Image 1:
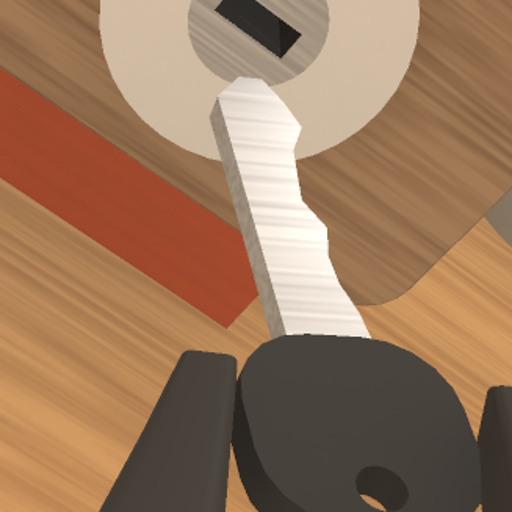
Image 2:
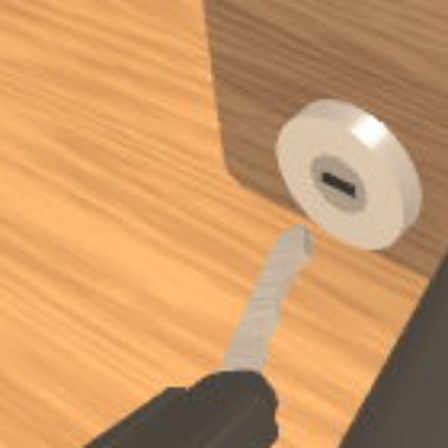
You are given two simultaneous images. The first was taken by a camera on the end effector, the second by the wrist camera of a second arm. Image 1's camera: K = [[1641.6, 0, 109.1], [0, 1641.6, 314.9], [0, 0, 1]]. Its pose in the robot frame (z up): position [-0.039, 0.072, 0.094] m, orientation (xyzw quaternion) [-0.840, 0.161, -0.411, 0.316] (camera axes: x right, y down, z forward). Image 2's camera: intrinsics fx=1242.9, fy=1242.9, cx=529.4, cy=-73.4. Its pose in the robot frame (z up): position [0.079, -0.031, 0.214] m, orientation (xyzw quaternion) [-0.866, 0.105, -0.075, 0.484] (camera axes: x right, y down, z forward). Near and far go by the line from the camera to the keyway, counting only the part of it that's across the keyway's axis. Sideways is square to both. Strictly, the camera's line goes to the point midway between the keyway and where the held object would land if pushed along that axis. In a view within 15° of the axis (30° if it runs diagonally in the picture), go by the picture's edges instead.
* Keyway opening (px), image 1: (258, 22)
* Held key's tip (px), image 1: (246, 88)
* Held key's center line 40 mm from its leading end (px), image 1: (354, 442)
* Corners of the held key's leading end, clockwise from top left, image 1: (238, 76), (261, 79), (253, 100), (230, 97)
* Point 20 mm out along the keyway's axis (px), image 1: (260, 112)
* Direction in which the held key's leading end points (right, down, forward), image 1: [-0.15, -0.75, 0.65]
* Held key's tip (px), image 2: (301, 229)
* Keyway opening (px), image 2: (338, 184)
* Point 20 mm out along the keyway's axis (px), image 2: (268, 250)
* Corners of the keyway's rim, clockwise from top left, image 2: (321, 169), (355, 185), (356, 198), (322, 182)
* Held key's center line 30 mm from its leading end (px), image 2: (241, 371)
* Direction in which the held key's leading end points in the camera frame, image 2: [0.19, -0.60, 0.78]
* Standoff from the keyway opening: 1.1 cm
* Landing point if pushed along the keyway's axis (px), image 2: (339, 192)
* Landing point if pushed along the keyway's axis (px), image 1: (245, 39)
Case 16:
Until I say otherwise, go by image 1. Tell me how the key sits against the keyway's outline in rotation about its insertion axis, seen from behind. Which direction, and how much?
Counterclockwise, 22 degrees
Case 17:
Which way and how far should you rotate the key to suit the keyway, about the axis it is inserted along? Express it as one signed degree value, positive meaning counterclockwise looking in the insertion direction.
-22°
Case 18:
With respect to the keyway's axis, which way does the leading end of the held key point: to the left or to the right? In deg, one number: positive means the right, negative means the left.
-11
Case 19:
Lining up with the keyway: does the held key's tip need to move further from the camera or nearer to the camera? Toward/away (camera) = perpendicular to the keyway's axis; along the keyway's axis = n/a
Nearer
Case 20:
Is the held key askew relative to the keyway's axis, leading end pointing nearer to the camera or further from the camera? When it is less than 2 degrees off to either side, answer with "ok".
Nearer
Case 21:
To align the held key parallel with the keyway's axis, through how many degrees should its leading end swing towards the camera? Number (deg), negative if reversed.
-18
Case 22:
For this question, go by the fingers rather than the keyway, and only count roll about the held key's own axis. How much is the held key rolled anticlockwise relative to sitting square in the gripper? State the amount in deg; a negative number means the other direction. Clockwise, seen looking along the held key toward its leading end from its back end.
-13
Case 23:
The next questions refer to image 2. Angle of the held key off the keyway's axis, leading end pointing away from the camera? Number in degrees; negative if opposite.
7
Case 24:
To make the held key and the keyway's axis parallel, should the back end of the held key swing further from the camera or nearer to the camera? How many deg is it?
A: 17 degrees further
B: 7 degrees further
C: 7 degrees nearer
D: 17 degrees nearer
B
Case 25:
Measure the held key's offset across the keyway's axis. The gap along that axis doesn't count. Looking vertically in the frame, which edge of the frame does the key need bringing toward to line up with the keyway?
The top edge
